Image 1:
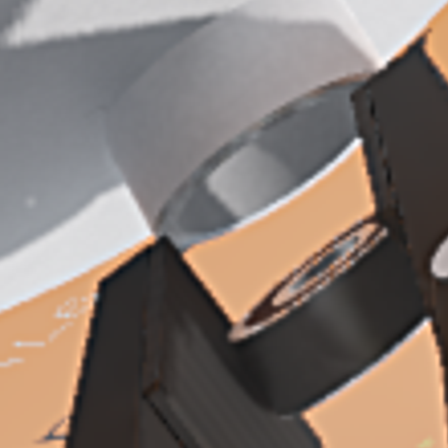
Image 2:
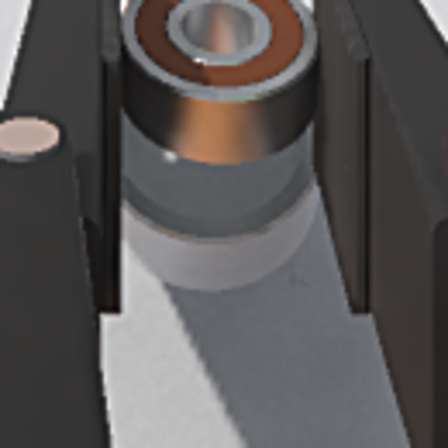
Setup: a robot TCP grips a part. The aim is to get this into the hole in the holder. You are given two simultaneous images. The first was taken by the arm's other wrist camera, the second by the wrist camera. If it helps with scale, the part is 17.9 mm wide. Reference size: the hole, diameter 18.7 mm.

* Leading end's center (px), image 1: (324, 263)
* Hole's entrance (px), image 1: (279, 163)
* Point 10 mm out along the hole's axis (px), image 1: (347, 278)
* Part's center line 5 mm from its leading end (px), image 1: (363, 322)
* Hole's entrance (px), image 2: (206, 118)
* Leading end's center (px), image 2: (217, 88)
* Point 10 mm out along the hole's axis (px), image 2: (210, 58)
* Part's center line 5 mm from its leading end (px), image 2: (218, 41)
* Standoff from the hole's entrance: 8.6 mm
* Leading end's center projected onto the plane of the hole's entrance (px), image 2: (213, 139)
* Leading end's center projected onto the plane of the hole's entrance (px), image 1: (266, 164)
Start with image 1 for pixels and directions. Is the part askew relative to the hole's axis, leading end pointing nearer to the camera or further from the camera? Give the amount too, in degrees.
20 degrees nearer
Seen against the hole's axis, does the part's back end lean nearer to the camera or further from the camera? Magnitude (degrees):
20 degrees further
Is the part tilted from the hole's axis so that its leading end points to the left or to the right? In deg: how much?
3 degrees left
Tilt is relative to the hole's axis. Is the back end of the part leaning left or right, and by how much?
Right, 3°
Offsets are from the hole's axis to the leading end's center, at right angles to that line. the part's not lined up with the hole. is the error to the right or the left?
to the left
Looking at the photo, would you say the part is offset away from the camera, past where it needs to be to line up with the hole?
No
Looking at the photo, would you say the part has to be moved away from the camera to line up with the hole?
Yes
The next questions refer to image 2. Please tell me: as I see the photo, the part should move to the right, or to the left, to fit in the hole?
To the left
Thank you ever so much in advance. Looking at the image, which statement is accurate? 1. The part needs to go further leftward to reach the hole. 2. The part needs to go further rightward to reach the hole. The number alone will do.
1
